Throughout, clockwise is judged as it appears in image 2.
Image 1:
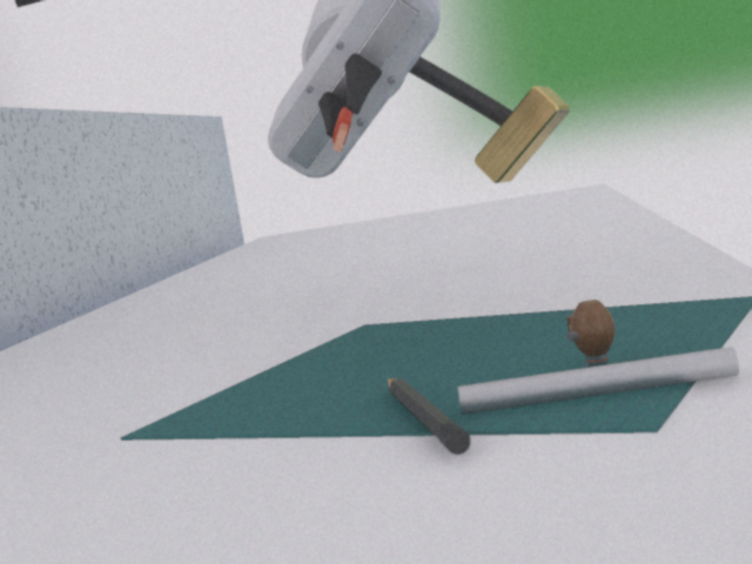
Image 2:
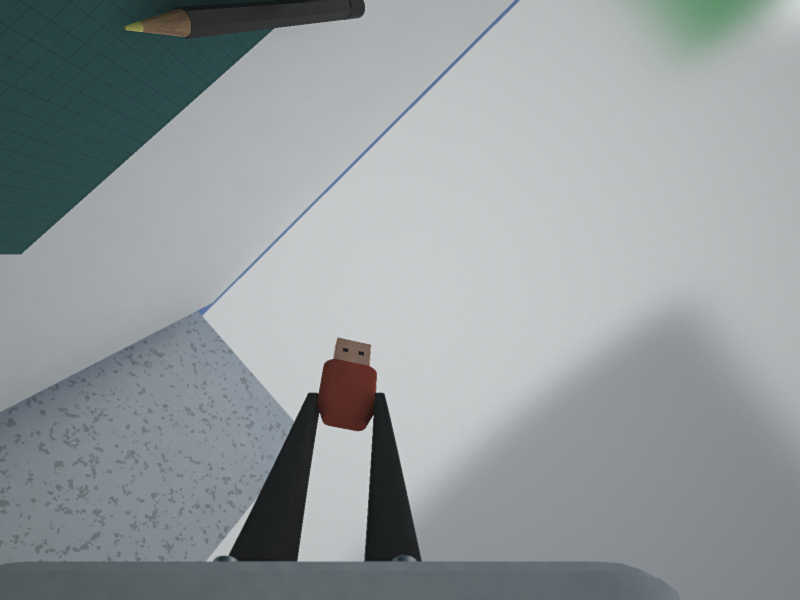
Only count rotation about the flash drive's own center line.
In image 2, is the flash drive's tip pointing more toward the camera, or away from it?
Away
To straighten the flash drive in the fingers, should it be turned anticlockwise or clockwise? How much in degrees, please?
16 deg anticlockwise
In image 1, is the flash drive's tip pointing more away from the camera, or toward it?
Toward
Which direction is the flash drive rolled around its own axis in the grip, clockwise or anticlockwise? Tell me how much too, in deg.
16 deg clockwise
